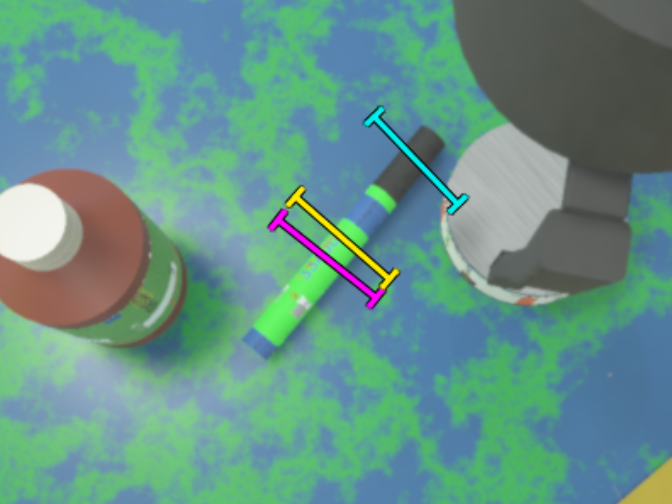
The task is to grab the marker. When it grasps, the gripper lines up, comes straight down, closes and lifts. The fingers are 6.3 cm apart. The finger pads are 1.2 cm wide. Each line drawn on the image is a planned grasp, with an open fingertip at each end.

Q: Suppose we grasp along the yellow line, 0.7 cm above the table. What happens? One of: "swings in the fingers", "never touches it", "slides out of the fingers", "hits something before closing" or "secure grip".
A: secure grip
